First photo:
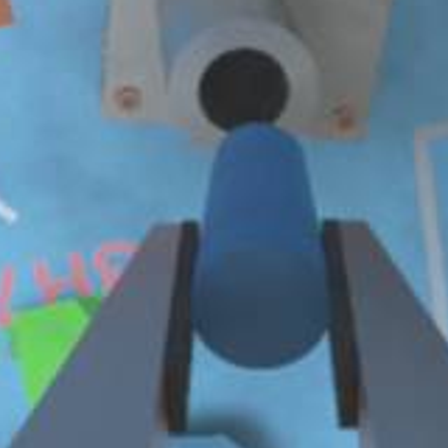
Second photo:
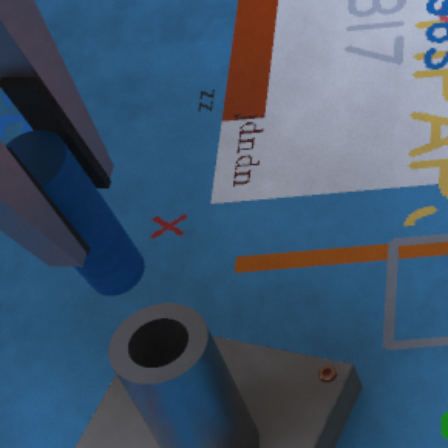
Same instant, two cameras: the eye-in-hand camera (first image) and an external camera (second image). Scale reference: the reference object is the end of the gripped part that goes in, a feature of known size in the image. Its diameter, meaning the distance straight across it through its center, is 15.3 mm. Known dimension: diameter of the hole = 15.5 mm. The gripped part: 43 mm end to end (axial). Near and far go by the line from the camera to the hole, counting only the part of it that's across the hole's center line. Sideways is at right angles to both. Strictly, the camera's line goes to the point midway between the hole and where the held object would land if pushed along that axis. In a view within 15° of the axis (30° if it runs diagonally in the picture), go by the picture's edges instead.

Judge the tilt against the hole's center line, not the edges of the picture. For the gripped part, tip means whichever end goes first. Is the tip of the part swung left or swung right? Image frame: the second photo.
It's swung right.

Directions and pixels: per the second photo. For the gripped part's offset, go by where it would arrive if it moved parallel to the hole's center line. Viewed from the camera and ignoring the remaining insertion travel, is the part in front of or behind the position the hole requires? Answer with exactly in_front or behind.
in_front

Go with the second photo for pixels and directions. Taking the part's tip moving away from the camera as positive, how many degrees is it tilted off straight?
3°
